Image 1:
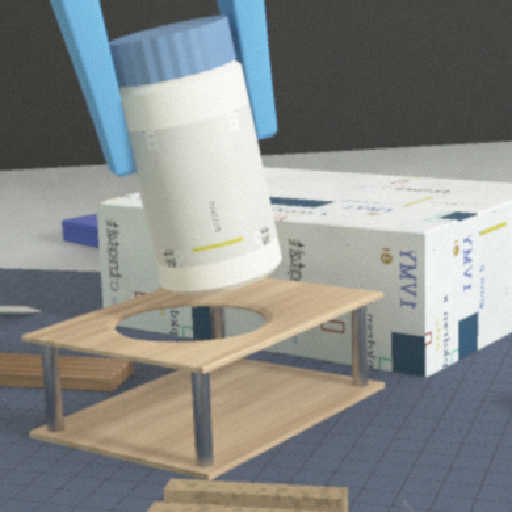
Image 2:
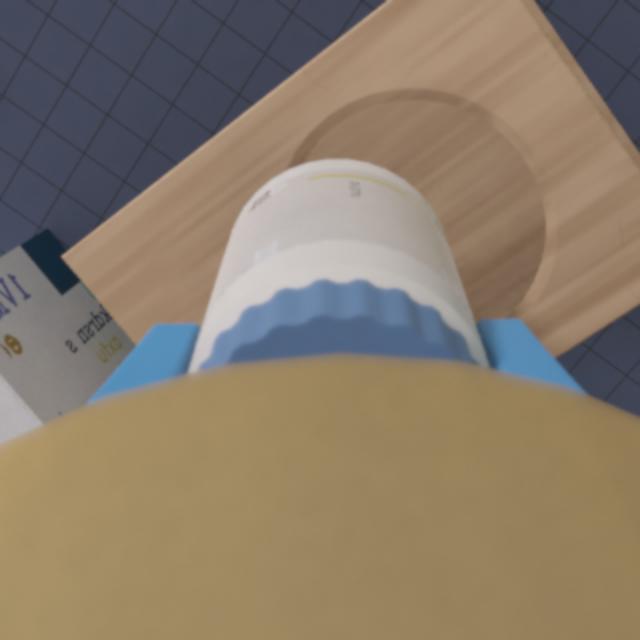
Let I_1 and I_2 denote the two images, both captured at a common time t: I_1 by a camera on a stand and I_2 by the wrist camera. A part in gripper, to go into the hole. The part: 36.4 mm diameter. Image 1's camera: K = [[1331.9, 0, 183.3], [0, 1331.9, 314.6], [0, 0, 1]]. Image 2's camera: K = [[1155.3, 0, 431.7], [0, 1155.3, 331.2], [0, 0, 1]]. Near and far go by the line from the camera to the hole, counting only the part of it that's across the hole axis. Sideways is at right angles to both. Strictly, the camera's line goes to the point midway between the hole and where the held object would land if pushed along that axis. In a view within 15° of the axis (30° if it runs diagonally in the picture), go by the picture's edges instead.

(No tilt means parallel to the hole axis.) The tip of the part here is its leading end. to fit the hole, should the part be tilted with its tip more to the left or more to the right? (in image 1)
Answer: left

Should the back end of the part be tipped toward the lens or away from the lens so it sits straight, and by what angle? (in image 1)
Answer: Away from the lens, 2°

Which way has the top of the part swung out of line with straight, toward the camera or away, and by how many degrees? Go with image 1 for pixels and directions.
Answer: Toward the camera, 2°

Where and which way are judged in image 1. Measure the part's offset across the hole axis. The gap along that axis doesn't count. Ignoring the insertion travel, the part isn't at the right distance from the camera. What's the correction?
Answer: Bring it closer to the camera.

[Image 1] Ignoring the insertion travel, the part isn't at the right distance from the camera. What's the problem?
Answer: It's too far from the camera.

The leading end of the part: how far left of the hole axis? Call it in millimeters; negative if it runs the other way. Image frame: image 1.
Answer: -10.2

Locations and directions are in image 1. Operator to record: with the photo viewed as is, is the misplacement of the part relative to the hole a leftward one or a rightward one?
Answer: Rightward
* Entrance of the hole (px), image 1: [189, 319]
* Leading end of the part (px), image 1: [222, 276]
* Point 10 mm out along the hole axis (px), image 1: [188, 286]
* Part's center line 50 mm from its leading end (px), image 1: [185, 111]
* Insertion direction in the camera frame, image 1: [0.05, 0.97, 0.25]
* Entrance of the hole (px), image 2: [415, 231]
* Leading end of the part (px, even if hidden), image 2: [338, 265]
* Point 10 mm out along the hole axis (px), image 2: [408, 247]
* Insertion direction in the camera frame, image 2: [0.10, -0.34, 0.94]
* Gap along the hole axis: 11.1 mm
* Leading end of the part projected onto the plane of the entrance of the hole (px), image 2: [349, 247]
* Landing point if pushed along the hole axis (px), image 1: [224, 312]

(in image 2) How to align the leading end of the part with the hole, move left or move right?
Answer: Right

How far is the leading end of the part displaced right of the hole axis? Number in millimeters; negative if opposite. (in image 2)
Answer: -8.7
